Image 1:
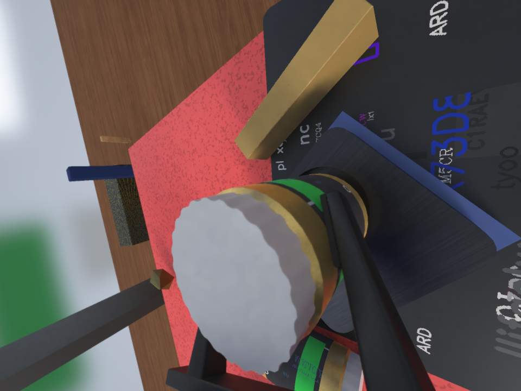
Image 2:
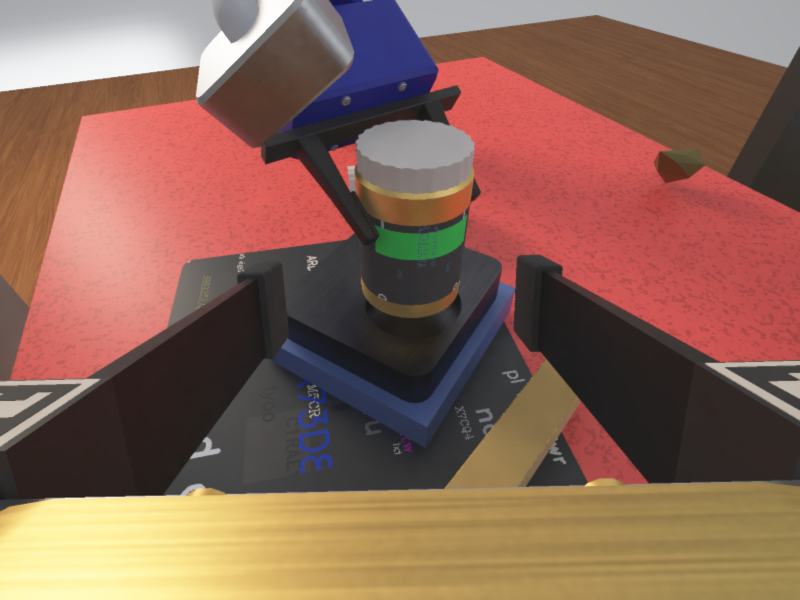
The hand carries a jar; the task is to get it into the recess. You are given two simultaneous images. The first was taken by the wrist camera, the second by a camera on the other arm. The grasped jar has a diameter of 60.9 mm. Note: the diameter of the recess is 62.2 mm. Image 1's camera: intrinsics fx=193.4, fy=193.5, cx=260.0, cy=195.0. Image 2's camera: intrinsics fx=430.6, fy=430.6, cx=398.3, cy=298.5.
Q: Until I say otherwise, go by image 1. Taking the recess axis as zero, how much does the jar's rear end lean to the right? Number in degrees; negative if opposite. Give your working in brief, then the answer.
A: Leading end at [319, 216]
50 mm back along its center line: [284, 240]
If it were straight, that would be at [286, 239]
The difference has a component of 2.3 px to the left
At about 1.82 px/mm, that's 2.3 / 1.82 = 1.3 mm
Its rear end leans asin(1.3 / 50) = 1° that way, so its leading end points to the right
Final answer: -1
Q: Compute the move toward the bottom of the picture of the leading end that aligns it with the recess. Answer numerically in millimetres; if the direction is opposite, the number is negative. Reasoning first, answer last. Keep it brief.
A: Leading end at [319, 216], recess at [322, 208]
Gap along the axis ≈ 10.9 mm
Pushed straight in, it lands at [324, 213]
Its miss has a component of 4.7 px toward the bottom of the picture
Scale that way ≈ 1.29 px/mm
Offset = 4.7 / 1.29 = 3.6 mm
Final answer: -3.6
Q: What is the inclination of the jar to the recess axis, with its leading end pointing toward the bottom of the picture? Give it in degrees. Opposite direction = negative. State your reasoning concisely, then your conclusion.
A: Leading end at [319, 216]
50 mm back along its center line: [284, 240]
If it were straight, that would be at [286, 239]
The difference has a component of 1.4 px toward the bottom of the picture
At about 1.88 px/mm, that's 1.4 / 1.88 = 0.7 mm
Its rear end leans asin(0.7 / 50) = 1° that way, so its leading end points toward the top of the picture
Final answer: -1
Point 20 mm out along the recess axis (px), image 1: [313, 213]
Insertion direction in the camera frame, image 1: [0.58, -0.14, 0.80]
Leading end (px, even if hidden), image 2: [410, 286]
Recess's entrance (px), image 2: [413, 302]
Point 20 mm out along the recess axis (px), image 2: [413, 278]
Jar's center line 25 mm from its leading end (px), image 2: [411, 254]
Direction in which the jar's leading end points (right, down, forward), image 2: [-0.01, 0.73, 0.68]
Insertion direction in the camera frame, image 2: [0.01, 0.72, 0.69]
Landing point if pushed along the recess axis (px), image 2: [409, 298]
